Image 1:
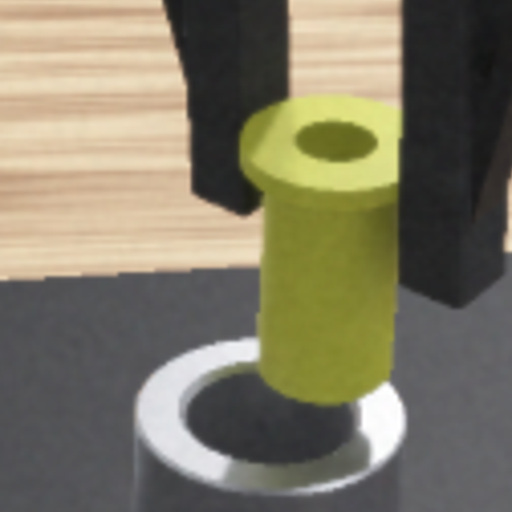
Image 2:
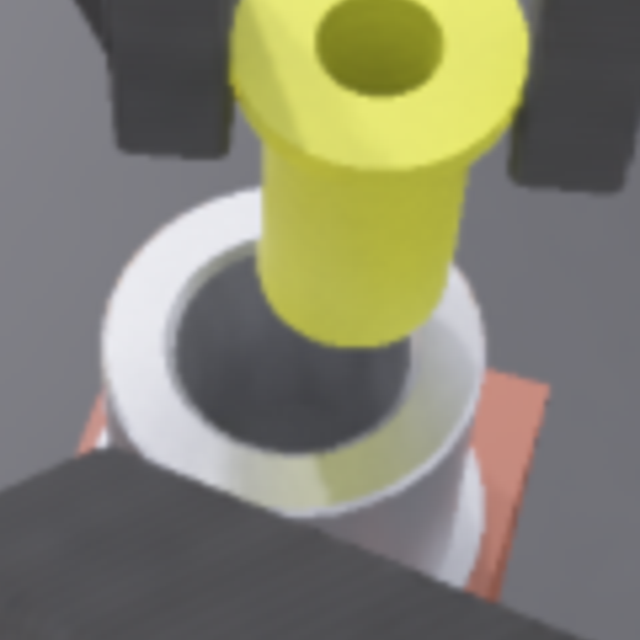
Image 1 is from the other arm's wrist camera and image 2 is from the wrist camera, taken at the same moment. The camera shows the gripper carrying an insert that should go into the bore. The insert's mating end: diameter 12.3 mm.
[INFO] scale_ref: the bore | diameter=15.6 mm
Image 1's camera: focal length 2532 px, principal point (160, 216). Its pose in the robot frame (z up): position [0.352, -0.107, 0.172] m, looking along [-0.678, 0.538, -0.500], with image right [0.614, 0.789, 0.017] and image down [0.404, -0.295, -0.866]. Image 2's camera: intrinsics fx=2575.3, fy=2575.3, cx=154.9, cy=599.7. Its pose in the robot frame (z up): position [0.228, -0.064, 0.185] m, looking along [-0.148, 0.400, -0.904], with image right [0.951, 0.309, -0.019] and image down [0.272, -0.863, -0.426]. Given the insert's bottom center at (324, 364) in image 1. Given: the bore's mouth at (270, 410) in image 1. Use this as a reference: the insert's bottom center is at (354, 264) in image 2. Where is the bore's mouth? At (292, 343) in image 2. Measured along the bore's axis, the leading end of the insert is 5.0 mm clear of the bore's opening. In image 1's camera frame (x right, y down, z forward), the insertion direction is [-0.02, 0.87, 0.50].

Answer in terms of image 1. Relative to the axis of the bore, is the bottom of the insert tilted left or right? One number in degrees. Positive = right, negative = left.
0
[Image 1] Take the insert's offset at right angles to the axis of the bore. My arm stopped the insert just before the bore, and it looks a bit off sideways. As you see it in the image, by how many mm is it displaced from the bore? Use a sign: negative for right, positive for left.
-5 mm
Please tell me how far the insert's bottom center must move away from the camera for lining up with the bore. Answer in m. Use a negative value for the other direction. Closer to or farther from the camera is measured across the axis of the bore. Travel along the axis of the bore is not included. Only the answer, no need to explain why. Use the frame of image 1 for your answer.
-0.001
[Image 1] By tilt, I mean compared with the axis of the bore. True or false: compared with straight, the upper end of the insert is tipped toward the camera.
True
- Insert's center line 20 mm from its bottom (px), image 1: (334, 176)
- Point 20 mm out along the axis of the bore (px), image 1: (278, 223)
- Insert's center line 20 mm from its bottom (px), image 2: (375, 81)
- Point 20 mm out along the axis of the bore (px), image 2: (303, 166)
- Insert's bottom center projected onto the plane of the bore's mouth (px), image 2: (350, 305)
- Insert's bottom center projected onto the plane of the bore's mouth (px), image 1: (321, 410)
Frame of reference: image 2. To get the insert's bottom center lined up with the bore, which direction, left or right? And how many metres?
Left, 0.004 m
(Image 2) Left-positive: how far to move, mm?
4 mm
